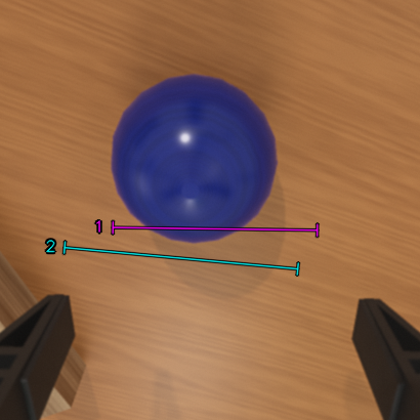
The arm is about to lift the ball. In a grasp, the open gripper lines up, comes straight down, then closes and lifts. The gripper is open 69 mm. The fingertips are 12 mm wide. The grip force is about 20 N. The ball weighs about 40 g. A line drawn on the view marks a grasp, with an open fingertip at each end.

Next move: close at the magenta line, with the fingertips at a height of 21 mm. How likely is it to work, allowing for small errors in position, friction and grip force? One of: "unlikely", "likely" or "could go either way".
unlikely
